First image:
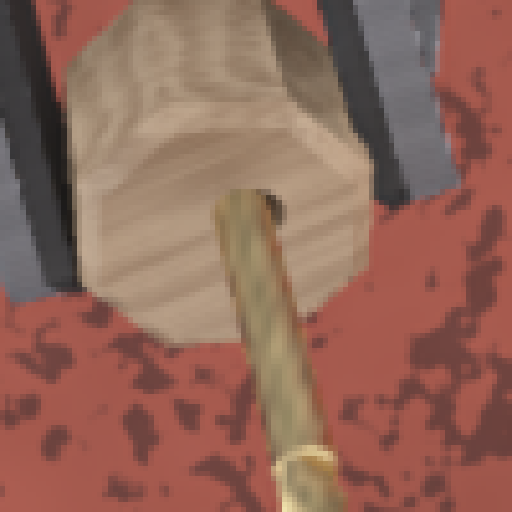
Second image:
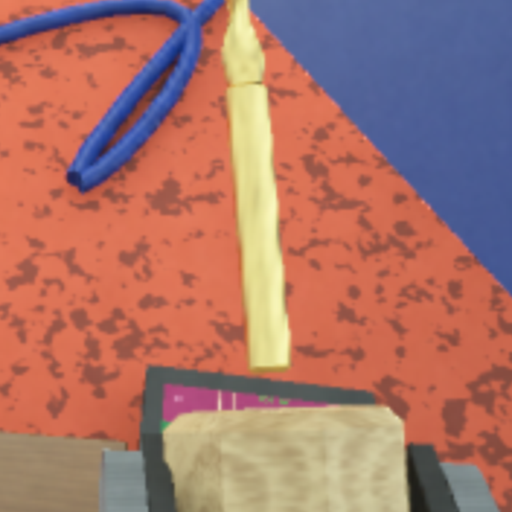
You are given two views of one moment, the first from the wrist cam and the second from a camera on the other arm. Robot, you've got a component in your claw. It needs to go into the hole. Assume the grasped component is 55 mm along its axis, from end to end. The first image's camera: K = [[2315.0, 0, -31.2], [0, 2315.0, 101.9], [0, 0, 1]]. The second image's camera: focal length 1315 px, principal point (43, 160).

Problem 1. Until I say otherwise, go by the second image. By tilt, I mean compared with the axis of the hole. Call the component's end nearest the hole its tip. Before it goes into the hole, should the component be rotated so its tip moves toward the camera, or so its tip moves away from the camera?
It should be rotated so its tip moves away from the camera.
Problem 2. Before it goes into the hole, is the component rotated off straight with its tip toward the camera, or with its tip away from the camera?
It's rotated with its tip toward the camera.
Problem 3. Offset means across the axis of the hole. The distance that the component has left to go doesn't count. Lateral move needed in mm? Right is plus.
-1 mm
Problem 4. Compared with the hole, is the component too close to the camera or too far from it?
Too close
